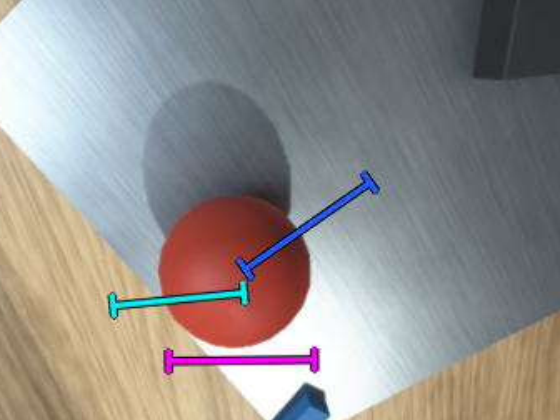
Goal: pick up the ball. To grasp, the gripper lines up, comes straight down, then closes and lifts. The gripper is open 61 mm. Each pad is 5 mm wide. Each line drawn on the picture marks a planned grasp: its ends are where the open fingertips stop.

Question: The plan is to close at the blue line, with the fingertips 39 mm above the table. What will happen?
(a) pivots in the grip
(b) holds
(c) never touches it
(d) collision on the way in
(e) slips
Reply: d
